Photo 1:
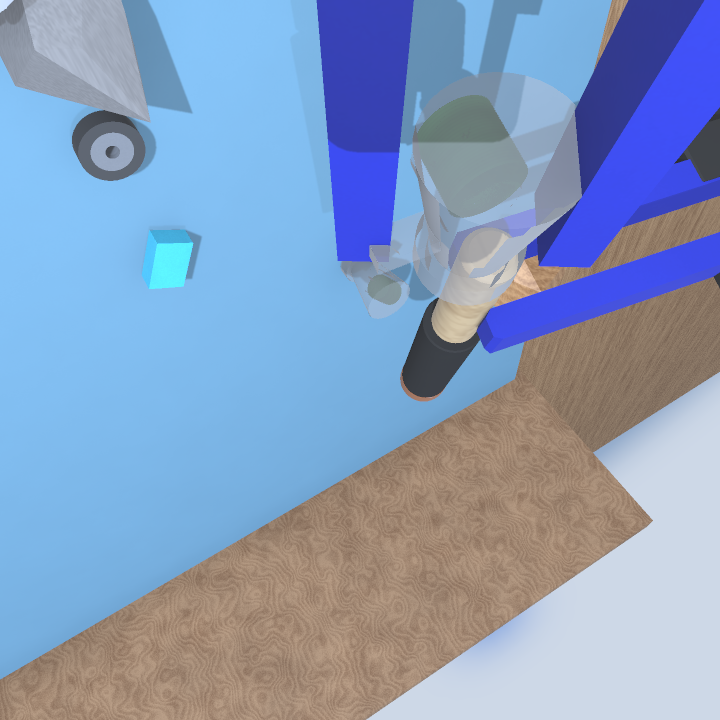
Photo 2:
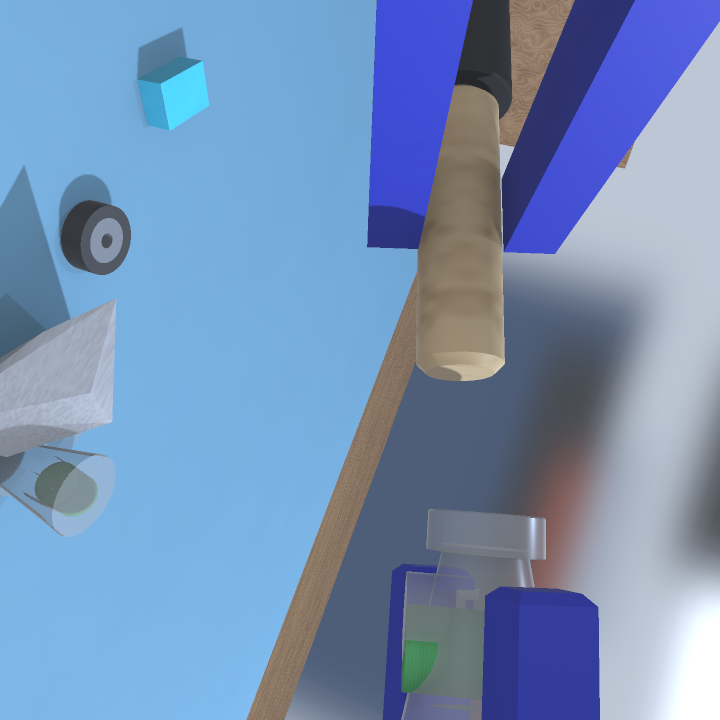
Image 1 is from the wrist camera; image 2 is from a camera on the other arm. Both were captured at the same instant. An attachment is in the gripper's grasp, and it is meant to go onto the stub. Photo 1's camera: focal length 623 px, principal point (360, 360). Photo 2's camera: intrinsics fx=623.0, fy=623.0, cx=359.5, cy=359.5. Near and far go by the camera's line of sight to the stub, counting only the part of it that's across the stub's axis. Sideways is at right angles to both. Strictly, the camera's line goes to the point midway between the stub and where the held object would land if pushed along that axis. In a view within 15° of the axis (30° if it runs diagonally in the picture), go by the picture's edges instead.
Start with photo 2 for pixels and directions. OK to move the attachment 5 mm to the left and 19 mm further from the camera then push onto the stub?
No. That move goes the wrong way. Tilt the attachment's back end 3° to the right, pivoting on its leading end. Move the attachment 5 mm to the left and 19 mm nearer to the camera. Then slide it straight on.
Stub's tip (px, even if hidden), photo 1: (492, 252)
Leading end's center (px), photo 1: (465, 257)
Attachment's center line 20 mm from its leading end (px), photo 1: (480, 213)
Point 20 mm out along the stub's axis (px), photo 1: (510, 218)
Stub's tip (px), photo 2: (459, 373)
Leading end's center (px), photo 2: (486, 513)
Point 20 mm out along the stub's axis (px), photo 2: (460, 474)
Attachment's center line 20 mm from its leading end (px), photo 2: (483, 612)
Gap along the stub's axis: 27 mm
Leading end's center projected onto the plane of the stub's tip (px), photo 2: (484, 392)
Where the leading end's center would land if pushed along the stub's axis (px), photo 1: (446, 297)

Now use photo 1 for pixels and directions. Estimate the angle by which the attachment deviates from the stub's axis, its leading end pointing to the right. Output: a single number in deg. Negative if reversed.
+2

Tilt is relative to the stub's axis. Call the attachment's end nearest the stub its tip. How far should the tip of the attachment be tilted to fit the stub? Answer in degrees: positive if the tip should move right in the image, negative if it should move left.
-2°
